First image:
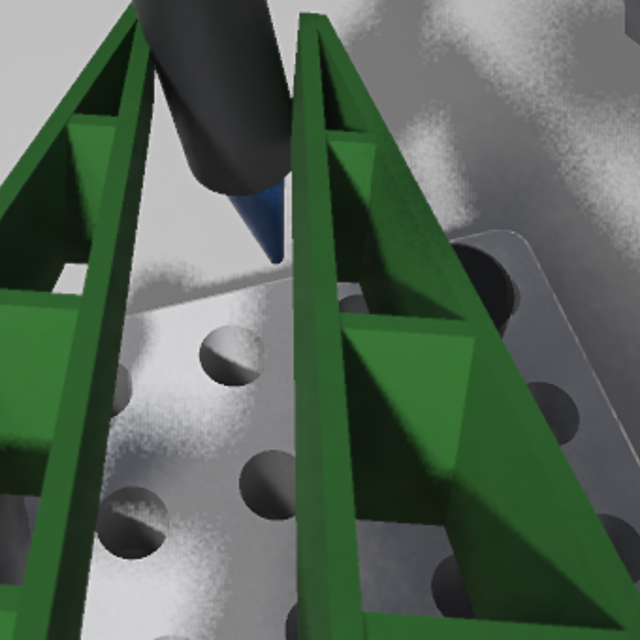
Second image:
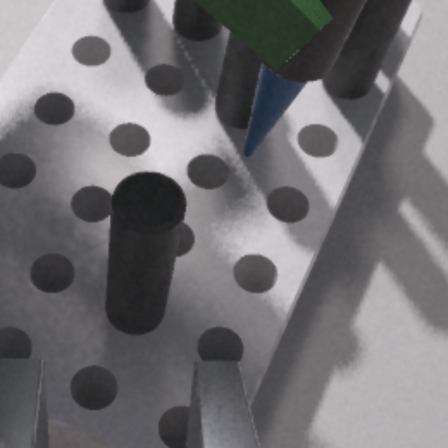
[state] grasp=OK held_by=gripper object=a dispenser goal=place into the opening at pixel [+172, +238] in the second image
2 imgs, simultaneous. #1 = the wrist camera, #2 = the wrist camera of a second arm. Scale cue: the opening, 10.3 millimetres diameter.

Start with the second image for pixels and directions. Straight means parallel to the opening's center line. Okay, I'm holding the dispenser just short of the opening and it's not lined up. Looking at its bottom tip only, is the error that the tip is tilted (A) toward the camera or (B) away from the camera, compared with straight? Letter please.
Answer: A
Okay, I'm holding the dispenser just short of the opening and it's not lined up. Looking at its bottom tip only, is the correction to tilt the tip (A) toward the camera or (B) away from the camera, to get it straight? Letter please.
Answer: B
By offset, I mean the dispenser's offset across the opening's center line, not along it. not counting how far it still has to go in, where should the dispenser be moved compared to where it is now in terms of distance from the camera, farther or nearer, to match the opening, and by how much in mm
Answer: farther, 3.4 mm
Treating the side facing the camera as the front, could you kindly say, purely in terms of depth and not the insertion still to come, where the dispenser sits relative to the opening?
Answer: In front of it
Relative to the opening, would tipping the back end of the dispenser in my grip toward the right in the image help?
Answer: No
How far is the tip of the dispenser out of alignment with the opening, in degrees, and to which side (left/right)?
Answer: 7.1 degrees, left
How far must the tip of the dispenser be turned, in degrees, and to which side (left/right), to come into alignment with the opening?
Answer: 7.1 degrees, right
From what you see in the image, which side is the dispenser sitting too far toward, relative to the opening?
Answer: The right
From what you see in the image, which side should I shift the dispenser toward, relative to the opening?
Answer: The left
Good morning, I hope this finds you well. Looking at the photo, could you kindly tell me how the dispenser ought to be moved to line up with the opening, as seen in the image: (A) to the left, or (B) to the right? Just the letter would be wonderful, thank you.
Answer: A
